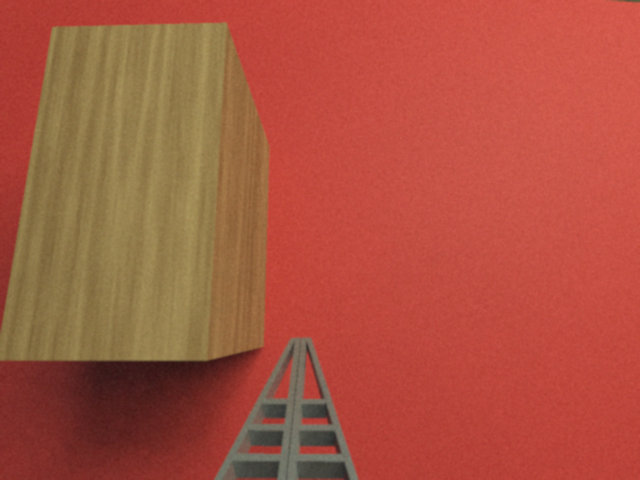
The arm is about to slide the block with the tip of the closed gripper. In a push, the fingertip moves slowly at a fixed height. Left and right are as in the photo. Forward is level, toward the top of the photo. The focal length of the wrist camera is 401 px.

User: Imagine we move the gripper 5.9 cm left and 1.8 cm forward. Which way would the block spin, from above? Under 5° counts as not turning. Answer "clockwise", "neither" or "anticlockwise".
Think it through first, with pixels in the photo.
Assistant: The push goes from (301, 342) to (124, 287).
In the photo, it goes mostly left.
The center of mass is at (178, 217). Projected to the push's height, it's at (160, 204).
The push's line passes below the center of mass.
Pushing left, below the center of mass, turns it clockwise.
Answer: clockwise
